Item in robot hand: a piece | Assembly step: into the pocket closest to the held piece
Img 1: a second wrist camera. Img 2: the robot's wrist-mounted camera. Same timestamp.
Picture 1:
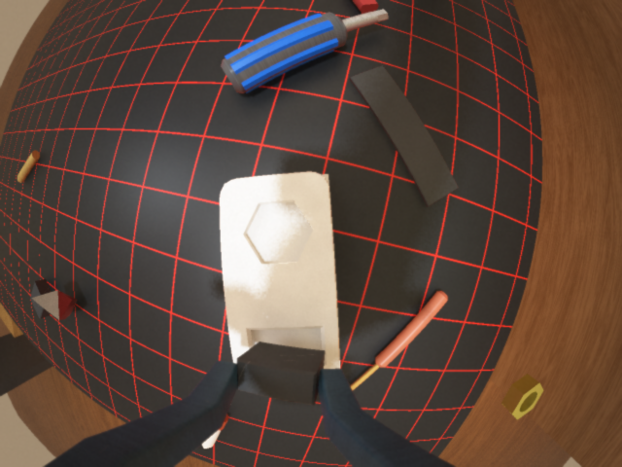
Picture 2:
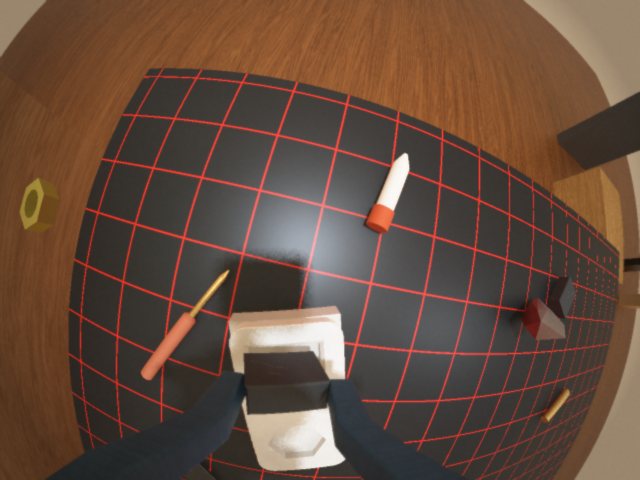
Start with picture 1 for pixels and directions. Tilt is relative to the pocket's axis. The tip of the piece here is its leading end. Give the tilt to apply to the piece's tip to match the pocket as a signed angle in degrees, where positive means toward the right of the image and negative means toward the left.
-9°

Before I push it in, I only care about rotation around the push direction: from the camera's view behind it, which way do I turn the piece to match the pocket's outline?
Counterclockwise

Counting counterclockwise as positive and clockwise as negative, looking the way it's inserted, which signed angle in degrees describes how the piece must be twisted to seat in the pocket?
7°

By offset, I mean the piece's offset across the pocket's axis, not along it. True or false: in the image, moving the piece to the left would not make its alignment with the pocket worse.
True

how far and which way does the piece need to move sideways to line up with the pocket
4 mm left

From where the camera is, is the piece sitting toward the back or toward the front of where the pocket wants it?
back
